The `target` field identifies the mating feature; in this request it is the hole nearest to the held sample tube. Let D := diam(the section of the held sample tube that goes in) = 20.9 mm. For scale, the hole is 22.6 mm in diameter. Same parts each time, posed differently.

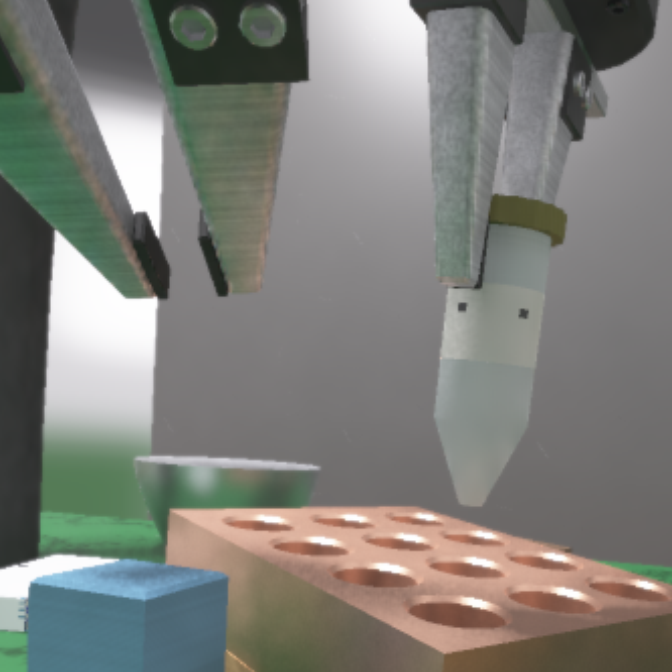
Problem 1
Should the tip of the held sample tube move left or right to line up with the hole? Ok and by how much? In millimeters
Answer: 0.0 mm
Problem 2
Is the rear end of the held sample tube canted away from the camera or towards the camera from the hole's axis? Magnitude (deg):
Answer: 0.0°
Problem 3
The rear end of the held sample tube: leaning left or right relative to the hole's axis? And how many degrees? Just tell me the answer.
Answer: 0.0°
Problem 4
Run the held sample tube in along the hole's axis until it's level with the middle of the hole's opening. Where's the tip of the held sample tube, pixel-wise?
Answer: [457, 610]

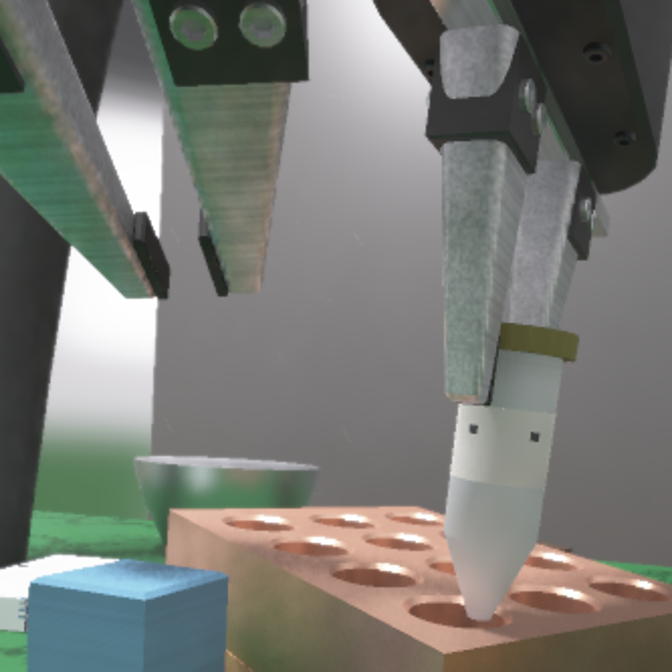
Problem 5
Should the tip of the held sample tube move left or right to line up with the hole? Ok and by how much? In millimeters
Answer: 5.0 mm left
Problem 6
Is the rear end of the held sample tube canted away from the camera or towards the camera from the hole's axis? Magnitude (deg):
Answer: 0.0°
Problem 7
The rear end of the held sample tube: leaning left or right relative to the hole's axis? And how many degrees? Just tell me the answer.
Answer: 0.5° right
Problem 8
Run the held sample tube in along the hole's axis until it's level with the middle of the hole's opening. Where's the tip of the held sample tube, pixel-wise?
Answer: [478, 617]

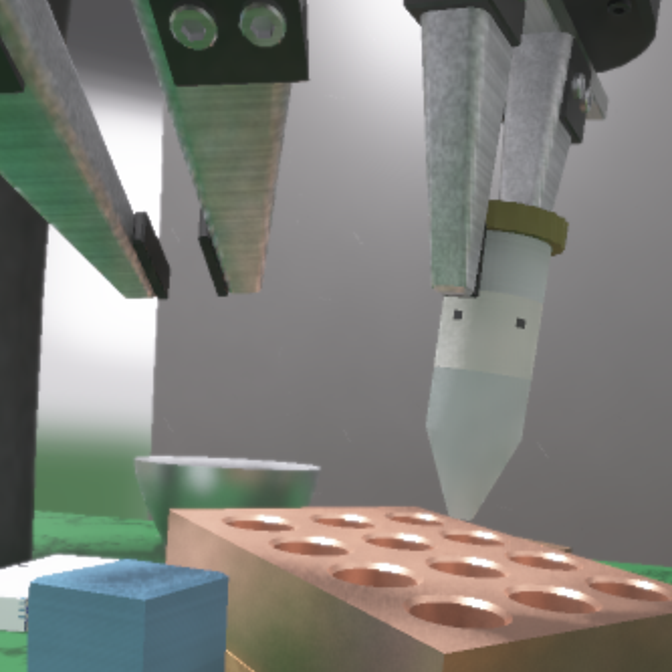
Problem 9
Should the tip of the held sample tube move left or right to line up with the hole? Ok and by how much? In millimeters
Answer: 1.8 mm right
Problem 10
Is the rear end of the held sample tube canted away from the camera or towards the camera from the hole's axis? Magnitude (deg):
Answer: 0.5° away
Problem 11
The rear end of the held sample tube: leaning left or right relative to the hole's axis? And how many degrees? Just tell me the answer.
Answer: 1.7° right
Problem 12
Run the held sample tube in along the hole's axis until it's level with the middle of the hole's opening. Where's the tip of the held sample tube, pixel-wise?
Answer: [448, 616]
